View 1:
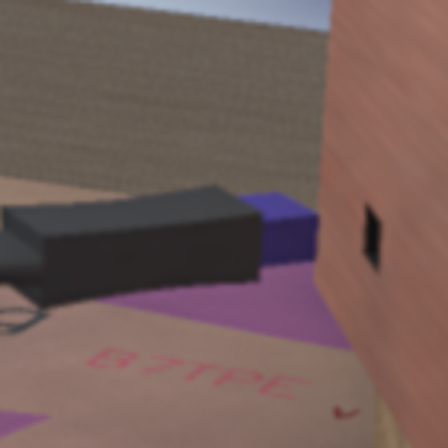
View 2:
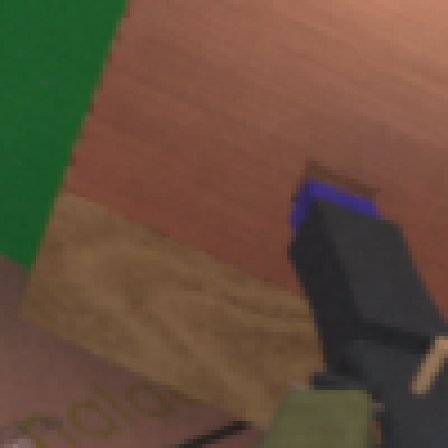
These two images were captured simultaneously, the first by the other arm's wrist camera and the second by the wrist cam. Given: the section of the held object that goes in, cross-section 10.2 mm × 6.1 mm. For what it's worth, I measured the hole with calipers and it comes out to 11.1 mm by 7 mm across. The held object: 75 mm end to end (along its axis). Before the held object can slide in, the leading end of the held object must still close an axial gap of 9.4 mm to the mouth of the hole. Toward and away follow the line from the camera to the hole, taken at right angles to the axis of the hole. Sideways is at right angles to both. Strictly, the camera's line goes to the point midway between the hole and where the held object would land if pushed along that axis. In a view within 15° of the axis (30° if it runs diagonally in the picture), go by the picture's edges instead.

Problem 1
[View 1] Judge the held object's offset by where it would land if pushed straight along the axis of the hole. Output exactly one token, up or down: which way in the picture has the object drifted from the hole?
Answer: up

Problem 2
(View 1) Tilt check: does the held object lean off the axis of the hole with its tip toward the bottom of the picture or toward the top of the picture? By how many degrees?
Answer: 6° up

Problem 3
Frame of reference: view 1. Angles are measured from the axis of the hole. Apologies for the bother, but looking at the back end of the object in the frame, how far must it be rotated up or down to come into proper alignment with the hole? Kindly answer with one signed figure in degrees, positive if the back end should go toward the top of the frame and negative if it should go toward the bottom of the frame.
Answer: +6°

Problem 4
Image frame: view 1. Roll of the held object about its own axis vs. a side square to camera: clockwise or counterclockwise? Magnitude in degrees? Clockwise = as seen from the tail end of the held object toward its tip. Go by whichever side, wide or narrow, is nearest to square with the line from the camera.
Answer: 20° clockwise

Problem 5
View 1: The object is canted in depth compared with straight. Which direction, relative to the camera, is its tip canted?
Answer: Away from the camera

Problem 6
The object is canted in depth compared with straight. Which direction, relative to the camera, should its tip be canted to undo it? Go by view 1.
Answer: Toward the camera

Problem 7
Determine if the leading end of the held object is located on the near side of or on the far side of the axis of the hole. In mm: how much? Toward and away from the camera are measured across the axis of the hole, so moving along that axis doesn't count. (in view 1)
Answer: 0.4 mm to the near side
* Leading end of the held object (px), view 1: (299, 226)
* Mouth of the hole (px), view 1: (372, 238)
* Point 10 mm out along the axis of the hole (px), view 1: (293, 237)
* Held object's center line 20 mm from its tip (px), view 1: (153, 242)
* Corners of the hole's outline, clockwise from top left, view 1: (365, 200), (382, 222), (379, 277), (362, 252)
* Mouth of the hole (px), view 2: (334, 194)
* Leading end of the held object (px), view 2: (330, 207)
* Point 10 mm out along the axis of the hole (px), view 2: (325, 218)
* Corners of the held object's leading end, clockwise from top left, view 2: (307, 179), (370, 200), (352, 235), (290, 215)
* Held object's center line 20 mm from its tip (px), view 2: (362, 284)
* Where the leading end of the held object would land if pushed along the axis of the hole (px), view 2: (338, 186)
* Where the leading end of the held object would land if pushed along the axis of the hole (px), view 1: (373, 226)

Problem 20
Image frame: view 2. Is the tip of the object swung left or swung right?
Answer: It's swung left.

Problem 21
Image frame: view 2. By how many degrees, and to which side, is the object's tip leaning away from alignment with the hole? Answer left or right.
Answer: 20 degrees, left
